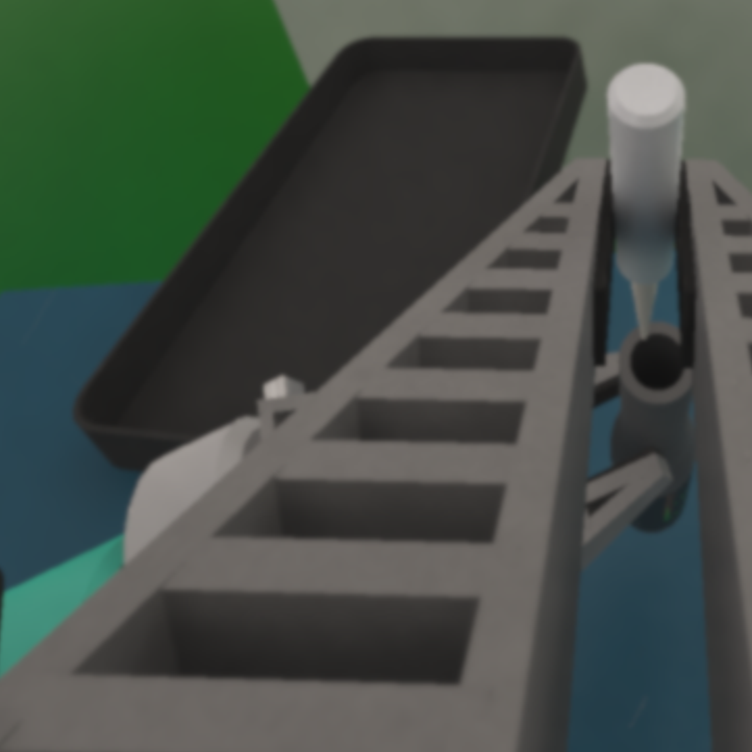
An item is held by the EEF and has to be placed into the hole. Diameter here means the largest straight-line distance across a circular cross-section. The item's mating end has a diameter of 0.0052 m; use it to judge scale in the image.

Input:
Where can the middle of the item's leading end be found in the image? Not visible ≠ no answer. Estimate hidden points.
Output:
(644, 336)

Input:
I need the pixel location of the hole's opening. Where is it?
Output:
(657, 361)

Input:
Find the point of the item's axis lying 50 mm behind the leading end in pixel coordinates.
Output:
(645, 208)

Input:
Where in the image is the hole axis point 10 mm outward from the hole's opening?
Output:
(658, 343)

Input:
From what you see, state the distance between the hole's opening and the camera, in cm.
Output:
17.1 cm

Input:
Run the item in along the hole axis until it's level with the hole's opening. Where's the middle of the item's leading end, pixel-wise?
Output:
(643, 357)

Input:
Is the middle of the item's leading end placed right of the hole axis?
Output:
No

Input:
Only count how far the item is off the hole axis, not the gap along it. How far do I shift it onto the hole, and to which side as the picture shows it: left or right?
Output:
2.6 mm to the right

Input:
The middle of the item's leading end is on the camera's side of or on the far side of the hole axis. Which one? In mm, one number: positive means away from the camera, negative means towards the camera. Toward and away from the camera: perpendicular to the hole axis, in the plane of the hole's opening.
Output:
0.6

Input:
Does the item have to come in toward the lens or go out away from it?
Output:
in

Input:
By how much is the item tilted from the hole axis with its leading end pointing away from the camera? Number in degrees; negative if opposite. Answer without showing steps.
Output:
0
